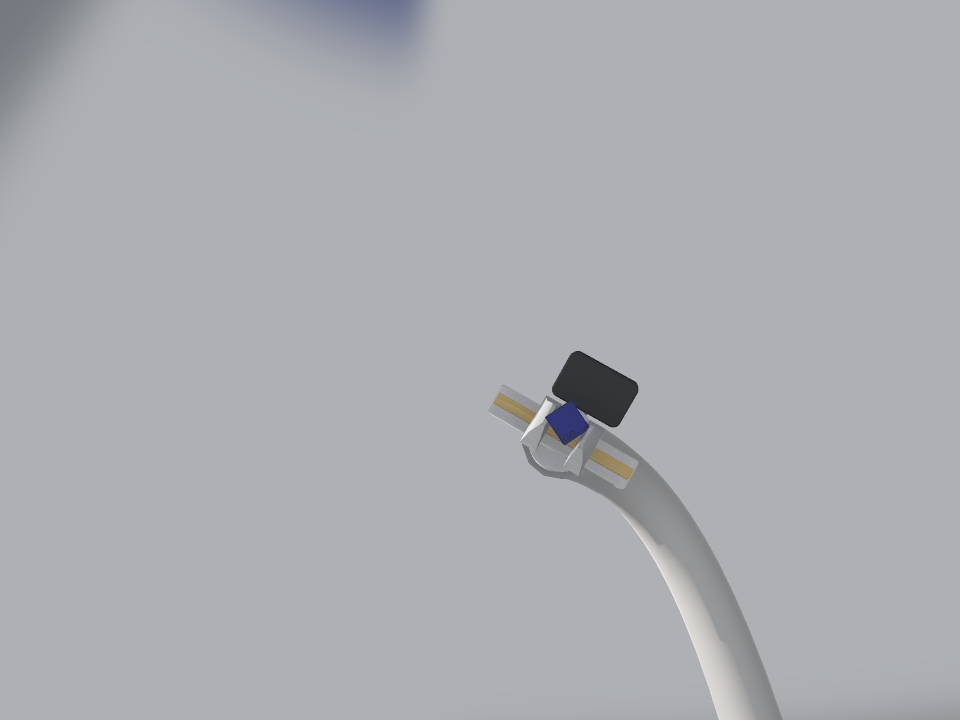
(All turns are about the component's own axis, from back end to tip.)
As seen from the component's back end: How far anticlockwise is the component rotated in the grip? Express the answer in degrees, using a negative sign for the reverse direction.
27
